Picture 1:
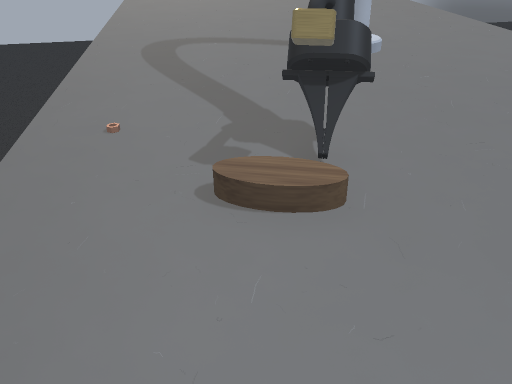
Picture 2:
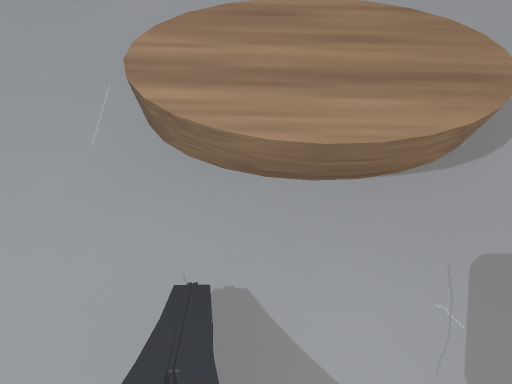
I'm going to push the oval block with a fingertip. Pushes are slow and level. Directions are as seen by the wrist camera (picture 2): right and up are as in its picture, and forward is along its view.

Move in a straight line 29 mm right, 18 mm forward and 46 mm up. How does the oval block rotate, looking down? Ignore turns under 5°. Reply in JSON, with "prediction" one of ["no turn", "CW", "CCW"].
{"prediction": "no turn"}

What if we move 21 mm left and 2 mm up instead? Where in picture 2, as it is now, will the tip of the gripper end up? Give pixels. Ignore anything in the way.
(112, 295)

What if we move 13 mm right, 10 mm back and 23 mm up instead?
(245, 214)

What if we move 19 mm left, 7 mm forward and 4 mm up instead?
(131, 279)

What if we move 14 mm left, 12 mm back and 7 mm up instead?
(124, 285)

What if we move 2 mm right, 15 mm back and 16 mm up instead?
(194, 249)
